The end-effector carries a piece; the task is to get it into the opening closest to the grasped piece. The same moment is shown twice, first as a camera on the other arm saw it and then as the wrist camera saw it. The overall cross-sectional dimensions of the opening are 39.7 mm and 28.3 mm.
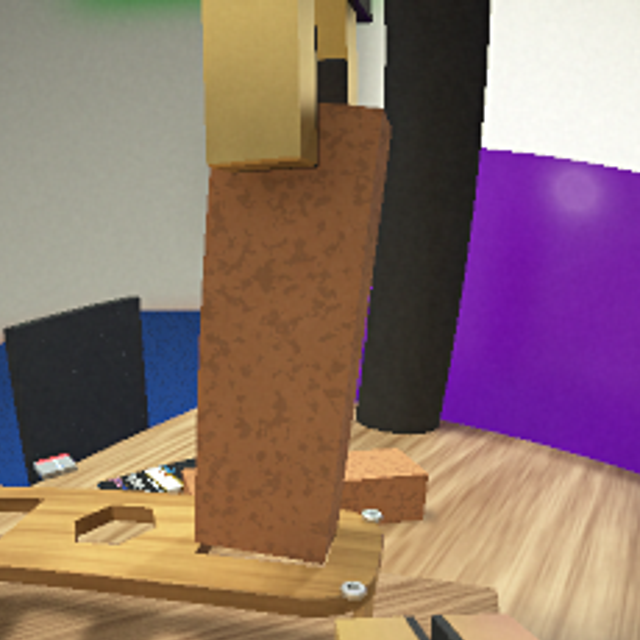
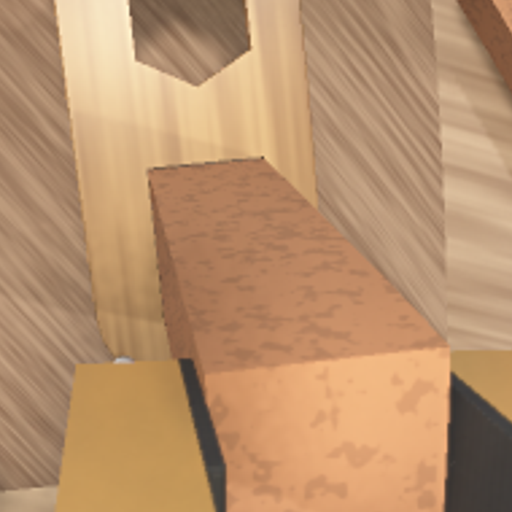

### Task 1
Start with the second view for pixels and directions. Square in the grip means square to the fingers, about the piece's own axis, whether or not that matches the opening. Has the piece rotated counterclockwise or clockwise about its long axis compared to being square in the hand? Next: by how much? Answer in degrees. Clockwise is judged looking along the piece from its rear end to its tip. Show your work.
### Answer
Across its tip, its midline runs from (156, 250) to (270, 237)
Square in the fingers, that would run from (156, 245) to (270, 242)
So it's rolled about 5° counterclockwise
So: Counterclockwise, 5 degrees
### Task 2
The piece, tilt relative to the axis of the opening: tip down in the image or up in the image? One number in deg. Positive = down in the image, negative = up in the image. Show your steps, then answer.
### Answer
Tip at (213, 243)
50 mm back along its center line: (244, 309)
If it were straight, that would be at (236, 291)
The difference has a component of 17.4 px down in the image
At about 5.06 px/mm, that's 17.4 / 5.06 = 3.4 mm
Its rear end leans asin(3.4 / 50) = 4° that way, so its tip points up in the image
So: -4
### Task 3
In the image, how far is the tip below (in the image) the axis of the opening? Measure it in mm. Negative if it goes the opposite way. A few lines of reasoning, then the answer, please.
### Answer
Tip at (213, 243), opening at (213, 242)
Gap along the axis ≈ 1.9 mm
Pushed straight in, it lands at (213, 242)
Its miss has a component of 0.1 px down in the image
Scale that way ≈ 3.99 px/mm
Offset = 0.1 / 3.99 = 0.0 mm
So: 0.0
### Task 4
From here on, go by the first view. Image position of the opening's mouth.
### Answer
(269, 537)
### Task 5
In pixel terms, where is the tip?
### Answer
(269, 532)
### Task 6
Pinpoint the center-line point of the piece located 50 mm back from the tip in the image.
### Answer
(282, 376)
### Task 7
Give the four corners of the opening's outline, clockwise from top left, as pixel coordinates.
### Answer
(222, 512), (339, 524), (324, 567), (194, 553)
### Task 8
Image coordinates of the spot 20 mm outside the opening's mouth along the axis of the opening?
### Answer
(268, 479)
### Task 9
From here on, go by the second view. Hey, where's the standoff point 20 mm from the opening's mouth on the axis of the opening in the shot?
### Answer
(220, 258)
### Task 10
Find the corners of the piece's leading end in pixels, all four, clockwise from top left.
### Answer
(147, 171), (264, 158), (275, 312), (165, 325)
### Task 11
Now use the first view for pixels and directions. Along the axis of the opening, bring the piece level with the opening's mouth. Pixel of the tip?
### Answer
(269, 537)
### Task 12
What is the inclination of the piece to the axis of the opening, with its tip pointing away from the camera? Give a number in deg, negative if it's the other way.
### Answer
0
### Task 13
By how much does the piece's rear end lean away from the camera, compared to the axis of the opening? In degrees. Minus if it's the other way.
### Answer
0
